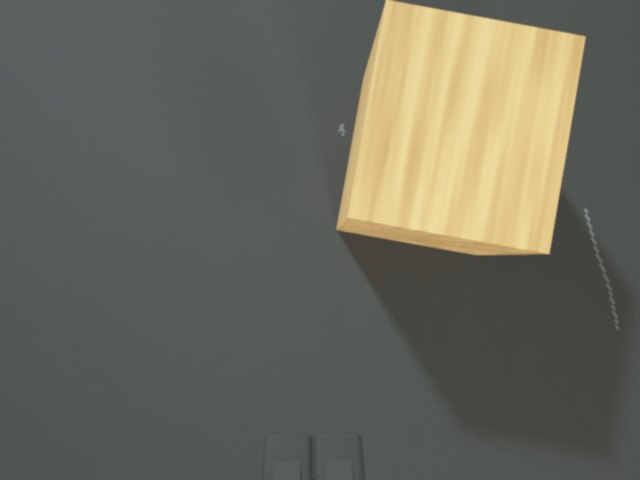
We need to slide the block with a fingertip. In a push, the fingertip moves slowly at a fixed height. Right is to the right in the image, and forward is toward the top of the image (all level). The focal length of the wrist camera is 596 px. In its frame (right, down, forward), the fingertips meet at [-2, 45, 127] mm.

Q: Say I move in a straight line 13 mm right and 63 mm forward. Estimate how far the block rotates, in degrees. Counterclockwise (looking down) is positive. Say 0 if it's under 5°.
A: -20

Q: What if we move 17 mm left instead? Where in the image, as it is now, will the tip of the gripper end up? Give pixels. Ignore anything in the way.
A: [235, 450]

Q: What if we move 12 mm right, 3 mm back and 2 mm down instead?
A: [369, 460]
